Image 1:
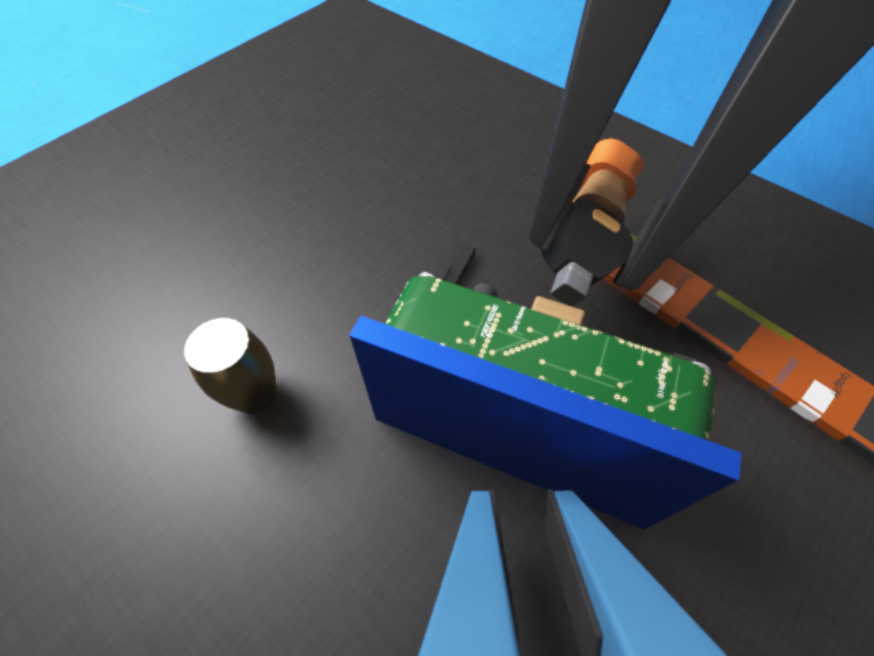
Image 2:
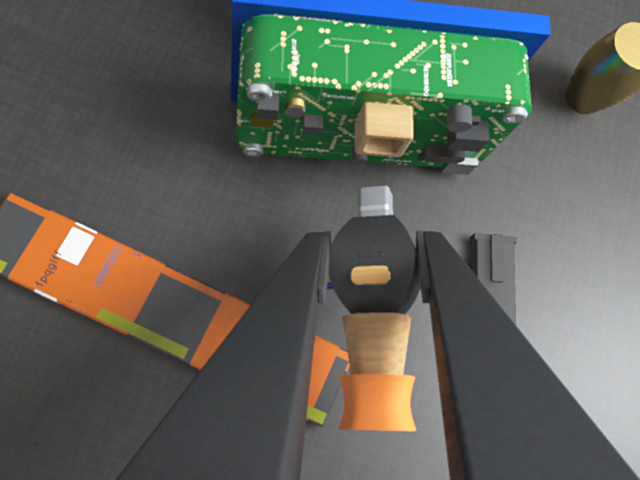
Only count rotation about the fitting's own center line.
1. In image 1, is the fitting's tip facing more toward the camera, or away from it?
toward

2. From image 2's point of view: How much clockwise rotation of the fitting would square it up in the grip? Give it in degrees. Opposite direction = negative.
10.6
